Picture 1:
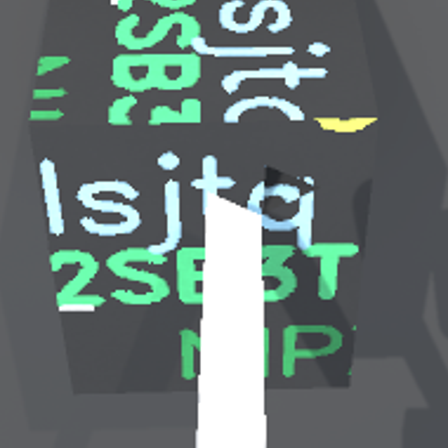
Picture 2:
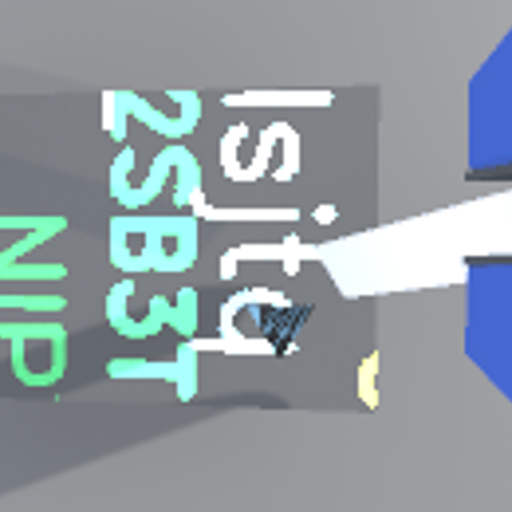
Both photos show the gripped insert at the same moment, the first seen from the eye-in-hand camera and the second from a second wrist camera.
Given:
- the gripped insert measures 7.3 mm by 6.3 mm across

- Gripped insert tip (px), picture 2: (344, 264)
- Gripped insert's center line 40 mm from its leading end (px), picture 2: (482, 234)
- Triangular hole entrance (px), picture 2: (280, 323)
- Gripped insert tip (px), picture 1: (225, 215)
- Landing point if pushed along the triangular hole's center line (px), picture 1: (223, 158)

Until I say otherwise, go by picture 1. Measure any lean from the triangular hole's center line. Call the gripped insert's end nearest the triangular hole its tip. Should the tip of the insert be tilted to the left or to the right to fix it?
The tip should be tilted to the left.
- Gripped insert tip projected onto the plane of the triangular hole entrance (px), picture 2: (326, 266)
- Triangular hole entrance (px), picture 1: (283, 189)

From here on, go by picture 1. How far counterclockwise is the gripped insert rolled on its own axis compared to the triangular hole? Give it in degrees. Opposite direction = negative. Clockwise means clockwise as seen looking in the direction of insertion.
0
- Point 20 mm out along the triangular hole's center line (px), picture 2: (311, 326)
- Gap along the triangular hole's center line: 10 mm
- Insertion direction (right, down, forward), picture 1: [-0.02, -0.68, 0.74]
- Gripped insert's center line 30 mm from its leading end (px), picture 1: (221, 413)
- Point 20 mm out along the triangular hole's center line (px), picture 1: (294, 305)

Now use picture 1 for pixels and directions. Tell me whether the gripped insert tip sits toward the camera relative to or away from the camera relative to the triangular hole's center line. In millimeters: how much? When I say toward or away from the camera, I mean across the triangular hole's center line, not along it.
Toward, 6 mm

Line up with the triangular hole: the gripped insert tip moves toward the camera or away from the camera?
Away
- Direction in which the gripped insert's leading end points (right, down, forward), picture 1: [0.02, -0.62, 0.78]

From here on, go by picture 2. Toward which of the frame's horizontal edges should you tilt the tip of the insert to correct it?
Toward the top edge
